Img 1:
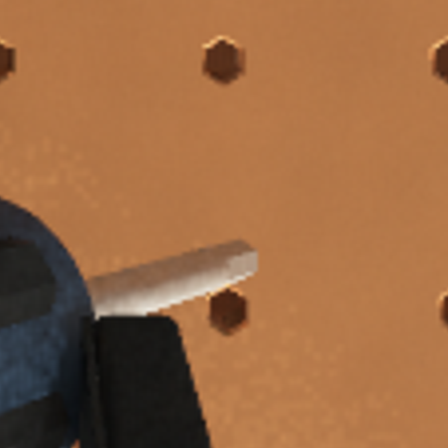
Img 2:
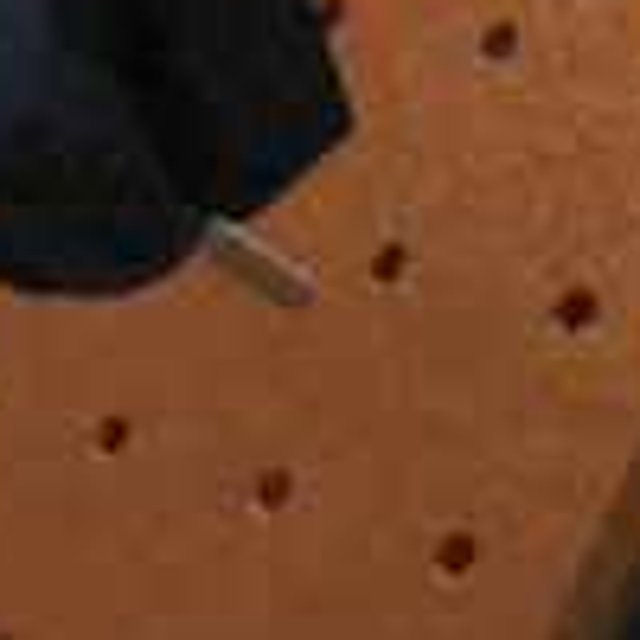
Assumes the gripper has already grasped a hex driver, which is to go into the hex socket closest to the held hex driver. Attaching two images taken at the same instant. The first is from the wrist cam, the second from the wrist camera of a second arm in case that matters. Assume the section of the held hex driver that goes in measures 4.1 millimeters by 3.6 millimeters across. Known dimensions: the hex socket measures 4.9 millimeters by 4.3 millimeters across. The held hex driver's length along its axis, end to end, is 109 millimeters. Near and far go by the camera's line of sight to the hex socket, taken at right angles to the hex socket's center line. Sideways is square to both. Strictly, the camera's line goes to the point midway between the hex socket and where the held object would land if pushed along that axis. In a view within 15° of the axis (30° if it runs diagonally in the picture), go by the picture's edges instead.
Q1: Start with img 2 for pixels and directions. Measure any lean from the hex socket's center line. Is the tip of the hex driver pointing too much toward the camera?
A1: No
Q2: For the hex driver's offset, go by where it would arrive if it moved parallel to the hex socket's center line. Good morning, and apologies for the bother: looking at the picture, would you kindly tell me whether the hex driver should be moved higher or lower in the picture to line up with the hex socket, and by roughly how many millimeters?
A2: Higher, by 8.2 mm
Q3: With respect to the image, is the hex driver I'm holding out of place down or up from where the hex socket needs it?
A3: down
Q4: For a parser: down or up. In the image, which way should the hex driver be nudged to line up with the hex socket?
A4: up
